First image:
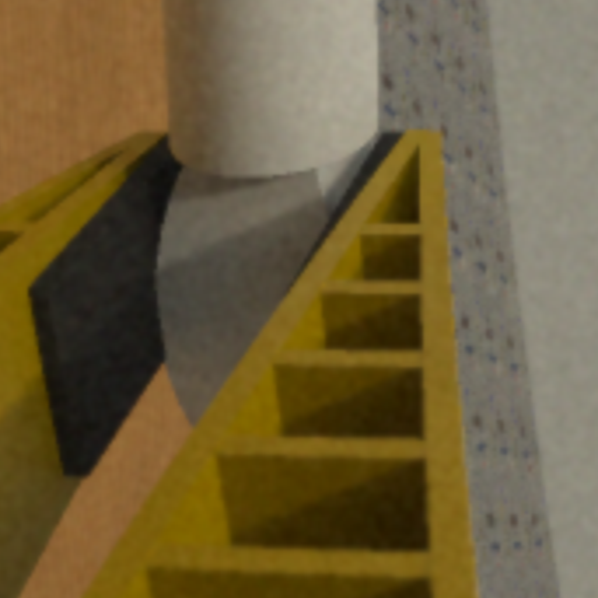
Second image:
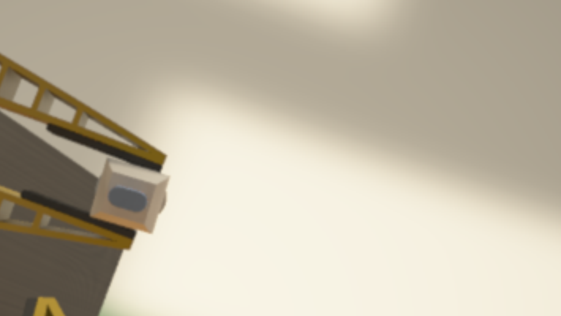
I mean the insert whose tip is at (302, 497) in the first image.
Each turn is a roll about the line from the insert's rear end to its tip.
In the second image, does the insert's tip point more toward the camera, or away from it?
Toward
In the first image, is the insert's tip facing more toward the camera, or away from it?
Away
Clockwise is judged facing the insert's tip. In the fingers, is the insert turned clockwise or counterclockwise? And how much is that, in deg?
Counterclockwise, 4.5 deg
